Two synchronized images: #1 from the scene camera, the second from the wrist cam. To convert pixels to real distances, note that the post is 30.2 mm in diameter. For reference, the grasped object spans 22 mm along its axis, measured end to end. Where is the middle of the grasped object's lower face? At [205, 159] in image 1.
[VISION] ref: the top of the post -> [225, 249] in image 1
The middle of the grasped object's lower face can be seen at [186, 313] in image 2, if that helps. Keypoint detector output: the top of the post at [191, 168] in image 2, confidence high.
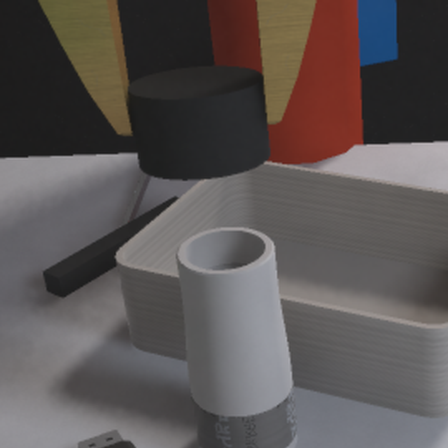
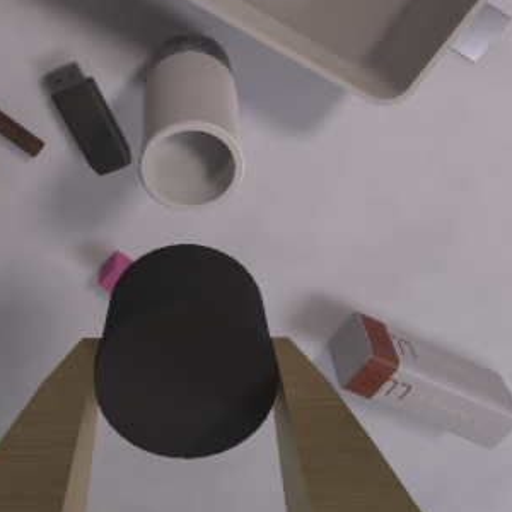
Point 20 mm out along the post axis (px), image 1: [217, 190]
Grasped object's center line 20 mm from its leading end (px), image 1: [196, 87]
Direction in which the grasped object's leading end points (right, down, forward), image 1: [0.06, 0.88, 0.48]
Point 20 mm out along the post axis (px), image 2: [192, 211]
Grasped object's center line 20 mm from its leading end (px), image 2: [185, 378]
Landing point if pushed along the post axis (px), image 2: [185, 215]
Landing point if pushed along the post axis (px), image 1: [220, 276]

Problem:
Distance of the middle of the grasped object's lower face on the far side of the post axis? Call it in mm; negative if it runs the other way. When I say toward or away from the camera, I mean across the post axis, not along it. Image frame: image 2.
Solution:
15.9

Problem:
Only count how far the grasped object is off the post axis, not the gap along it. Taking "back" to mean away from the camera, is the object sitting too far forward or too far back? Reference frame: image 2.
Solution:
too far back

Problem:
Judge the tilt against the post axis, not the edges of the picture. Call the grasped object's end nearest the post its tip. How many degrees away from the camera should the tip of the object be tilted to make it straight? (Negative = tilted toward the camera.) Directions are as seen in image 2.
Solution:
-8°

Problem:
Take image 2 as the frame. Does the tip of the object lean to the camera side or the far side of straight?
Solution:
It leans to the far side, by 8°.
